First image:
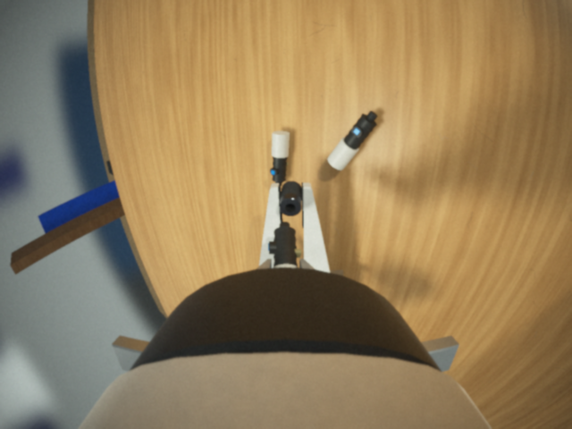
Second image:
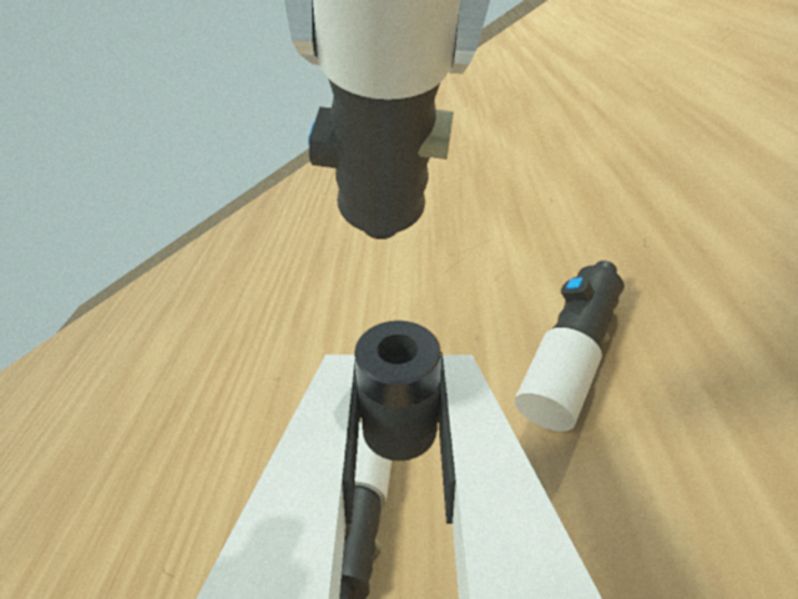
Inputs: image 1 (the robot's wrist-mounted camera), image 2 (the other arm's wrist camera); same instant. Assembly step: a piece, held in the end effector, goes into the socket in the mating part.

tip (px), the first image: (284, 224)
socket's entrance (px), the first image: (290, 207)
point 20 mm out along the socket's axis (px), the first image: (288, 226)
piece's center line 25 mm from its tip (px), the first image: (285, 261)
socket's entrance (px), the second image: (397, 348)
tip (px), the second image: (380, 224)
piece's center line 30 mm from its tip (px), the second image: (385, 56)
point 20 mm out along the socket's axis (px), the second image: (395, 261)
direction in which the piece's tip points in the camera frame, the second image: [-0.04, 0.53, 0.85]
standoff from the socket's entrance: 23.7 mm
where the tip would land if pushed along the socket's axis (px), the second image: (385, 330)
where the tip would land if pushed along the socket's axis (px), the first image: (286, 202)
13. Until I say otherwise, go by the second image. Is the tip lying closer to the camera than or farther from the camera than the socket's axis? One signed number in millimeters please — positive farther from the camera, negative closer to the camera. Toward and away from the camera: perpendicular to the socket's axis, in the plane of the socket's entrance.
4.8
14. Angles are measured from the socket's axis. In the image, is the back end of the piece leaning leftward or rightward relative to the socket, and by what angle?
Rightward, 3°
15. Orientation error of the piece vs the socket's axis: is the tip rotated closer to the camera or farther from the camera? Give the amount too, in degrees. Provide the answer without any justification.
farther, 16 degrees
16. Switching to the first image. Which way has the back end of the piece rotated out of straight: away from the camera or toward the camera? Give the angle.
Away from the camera, 16°
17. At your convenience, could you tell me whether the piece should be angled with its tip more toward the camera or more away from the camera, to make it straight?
Away
